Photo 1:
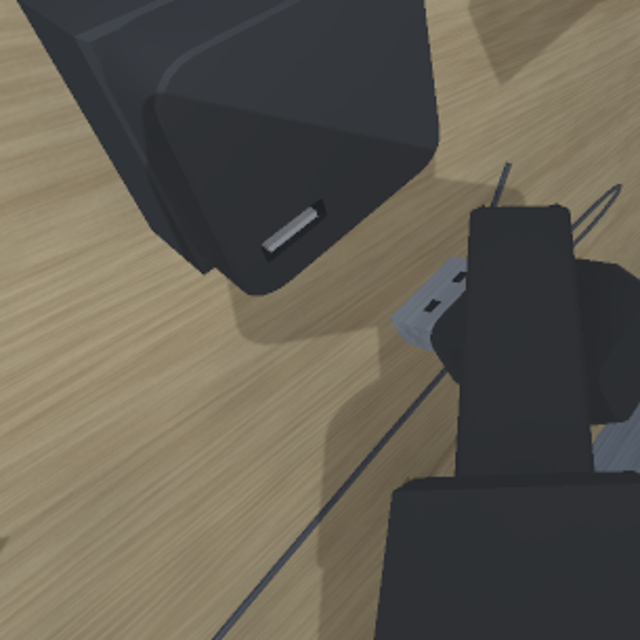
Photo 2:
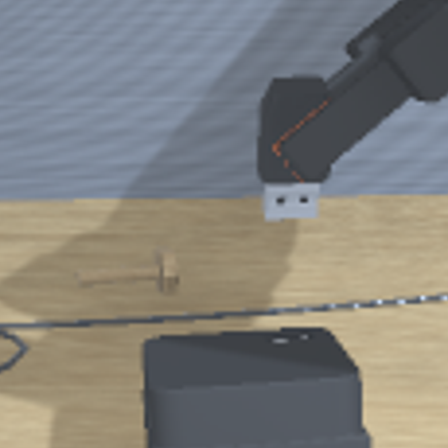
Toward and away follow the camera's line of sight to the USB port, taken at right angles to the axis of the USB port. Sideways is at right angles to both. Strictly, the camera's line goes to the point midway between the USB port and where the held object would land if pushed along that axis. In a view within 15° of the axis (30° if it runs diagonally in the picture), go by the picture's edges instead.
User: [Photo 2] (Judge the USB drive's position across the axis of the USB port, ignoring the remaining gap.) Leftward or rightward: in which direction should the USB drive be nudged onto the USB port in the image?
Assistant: Leftward
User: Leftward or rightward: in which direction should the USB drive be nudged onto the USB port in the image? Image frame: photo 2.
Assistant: Leftward
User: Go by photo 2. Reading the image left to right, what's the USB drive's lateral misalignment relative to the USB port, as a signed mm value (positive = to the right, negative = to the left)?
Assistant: +1.4 mm
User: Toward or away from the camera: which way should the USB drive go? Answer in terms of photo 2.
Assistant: Away from the camera
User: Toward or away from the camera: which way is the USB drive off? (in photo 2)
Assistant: Toward the camera
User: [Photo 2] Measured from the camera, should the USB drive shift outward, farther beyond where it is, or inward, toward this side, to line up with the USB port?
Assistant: Outward
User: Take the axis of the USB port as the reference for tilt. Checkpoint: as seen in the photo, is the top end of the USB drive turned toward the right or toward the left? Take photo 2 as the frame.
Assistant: right
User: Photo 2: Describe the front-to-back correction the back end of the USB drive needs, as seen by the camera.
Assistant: Leaning away from the camera
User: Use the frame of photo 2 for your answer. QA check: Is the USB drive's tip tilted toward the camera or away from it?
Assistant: The tip is tilted 31.2° away from the camera.
